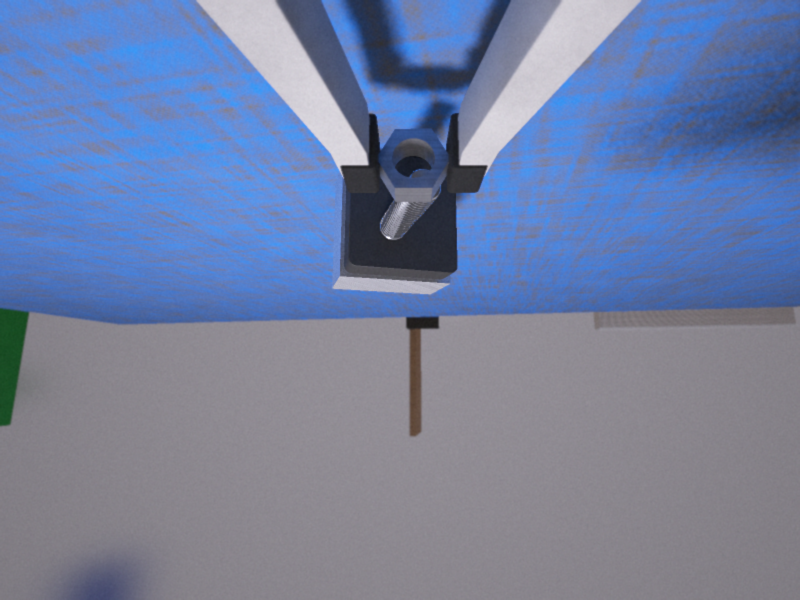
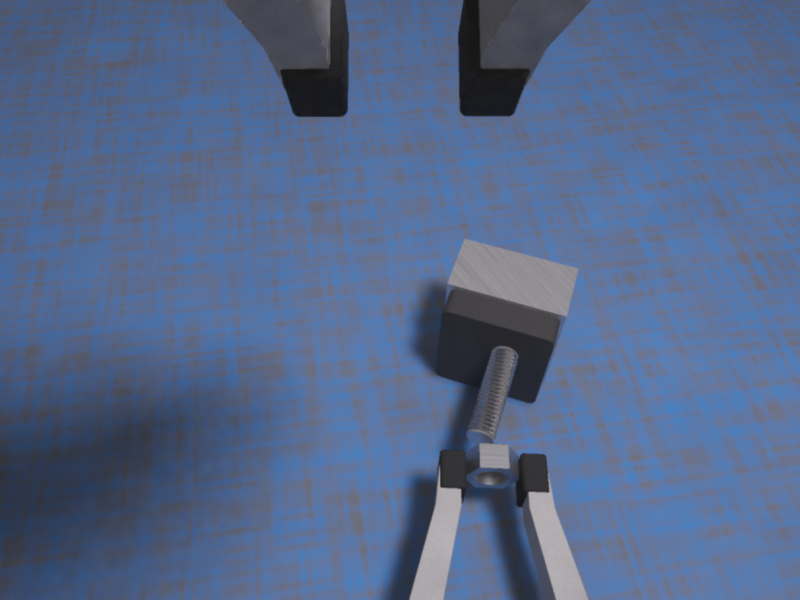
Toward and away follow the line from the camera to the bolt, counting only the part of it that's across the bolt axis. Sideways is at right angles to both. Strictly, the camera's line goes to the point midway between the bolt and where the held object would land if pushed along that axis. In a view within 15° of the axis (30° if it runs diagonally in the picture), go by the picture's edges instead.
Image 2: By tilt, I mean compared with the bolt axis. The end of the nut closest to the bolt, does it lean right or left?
It leans left.
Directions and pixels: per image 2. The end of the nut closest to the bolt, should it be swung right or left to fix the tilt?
It should be swung right.
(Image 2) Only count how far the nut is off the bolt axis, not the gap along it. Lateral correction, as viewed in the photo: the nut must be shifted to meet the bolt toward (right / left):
Left
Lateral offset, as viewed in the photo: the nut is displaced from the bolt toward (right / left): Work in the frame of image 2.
Right
